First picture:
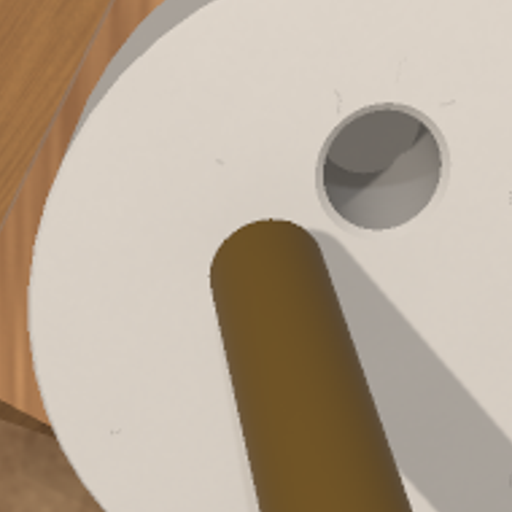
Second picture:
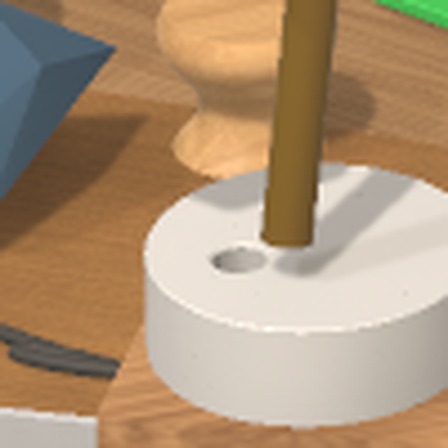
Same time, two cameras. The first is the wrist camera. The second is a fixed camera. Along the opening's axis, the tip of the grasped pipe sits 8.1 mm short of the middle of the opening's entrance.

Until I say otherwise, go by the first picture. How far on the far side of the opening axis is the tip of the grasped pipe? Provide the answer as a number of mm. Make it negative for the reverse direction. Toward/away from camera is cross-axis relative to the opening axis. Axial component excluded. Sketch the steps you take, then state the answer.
The first picture: leading end at (266, 273), opening at (382, 173)
The second picture: leading end at (286, 240), opening at (240, 257)
Let g be the gap along the axis, d the offset away from the first picture's camera, and s the offset to the right in the first picture
s ≈ -11.3 mm
In the first picture it looks 4.6 mm out along the axis: 0.29 g + 0.95 d + 0.15 s = 4.6
In the second picture it looks 3.0 mm out along the axis: 0.86 g + 0.24 d + 0.44 s = 3.0
Solving: g = 8.1 mm, d = 4.2 mm
Answer: 4.2
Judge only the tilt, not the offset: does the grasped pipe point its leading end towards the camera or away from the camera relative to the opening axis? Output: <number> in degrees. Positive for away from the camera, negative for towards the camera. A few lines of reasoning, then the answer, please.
Leading end at (266, 273)
30 mm back along its center line: (324, 478)
If it were straight, that would be at (271, 424)
The difference has a component of 66.7 px away from the camera
At about 12.67 px/mm, that's 66.7 / 12.67 = 5.3 mm
Its rear end leans asin(5.3 / 30) = 10° that way, so its leading end points towards the camera
Answer: -10
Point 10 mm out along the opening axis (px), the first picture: (392, 208)
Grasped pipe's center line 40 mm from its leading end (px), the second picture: (307, 43)
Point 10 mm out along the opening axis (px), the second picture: (239, 213)
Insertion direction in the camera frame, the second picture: [-0.06, 0.93, 0.37]
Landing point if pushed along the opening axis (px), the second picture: (286, 276)
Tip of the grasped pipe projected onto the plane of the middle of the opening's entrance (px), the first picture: (265, 242)
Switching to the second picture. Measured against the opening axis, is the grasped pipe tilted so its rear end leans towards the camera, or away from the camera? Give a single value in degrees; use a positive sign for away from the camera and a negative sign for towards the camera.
10
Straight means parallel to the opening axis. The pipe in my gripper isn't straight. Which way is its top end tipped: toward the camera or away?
Away from the camera.
